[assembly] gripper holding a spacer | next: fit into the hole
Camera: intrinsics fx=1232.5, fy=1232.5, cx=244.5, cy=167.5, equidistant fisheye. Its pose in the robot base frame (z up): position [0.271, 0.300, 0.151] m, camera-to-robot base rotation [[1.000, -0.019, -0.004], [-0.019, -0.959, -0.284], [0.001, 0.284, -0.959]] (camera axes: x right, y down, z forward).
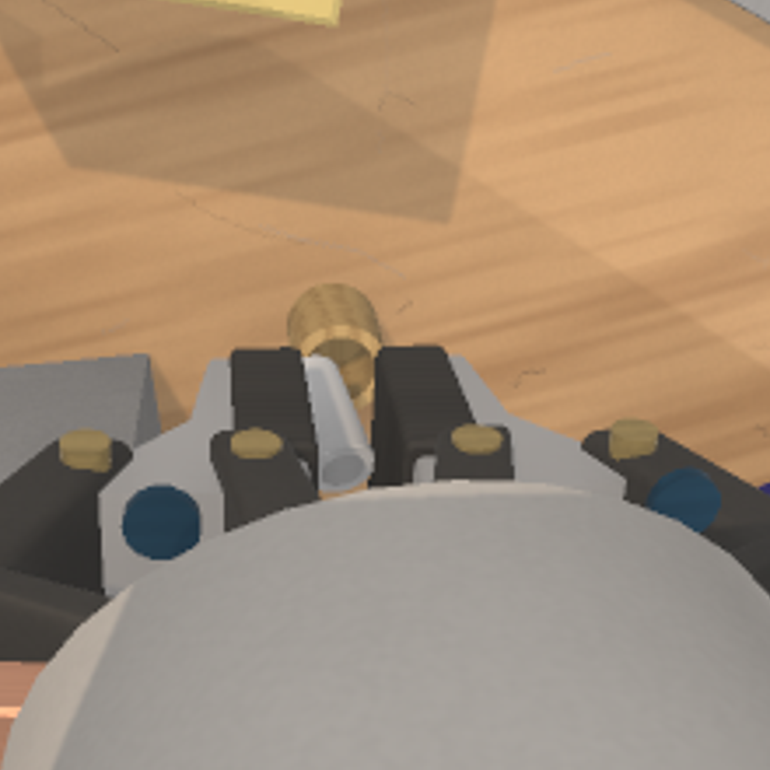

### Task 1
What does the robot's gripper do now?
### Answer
Tilt the spacer's tail end 10.4° left and 19.2° toward the camera, pivoting on its tip. Move the spacer 4.0 mm right and 3.0 mm away from the camera. Then slide it straight in.
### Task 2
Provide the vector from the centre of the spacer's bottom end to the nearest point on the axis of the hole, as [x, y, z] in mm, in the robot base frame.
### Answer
[4.3, -2.5, 0.0]
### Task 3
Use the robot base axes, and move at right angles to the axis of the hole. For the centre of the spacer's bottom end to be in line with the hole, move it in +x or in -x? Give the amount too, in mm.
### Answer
+x, 4.3 mm
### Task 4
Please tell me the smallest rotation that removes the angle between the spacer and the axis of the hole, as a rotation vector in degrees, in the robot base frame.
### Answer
[-17, -13, 0]
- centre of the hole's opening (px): (339, 370)
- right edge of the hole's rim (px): (374, 365)
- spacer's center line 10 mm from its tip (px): (331, 440)
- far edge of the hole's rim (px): (343, 401)
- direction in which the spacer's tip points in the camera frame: [-0.23, -0.54, 0.81]
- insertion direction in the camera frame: [0.00, -0.28, 0.96]
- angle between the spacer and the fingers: 20.7°
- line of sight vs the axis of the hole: 26.3°
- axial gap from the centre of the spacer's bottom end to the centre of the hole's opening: 7.6 mm
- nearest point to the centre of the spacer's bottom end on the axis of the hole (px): (344, 398)
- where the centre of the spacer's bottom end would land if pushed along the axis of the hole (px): (304, 352)
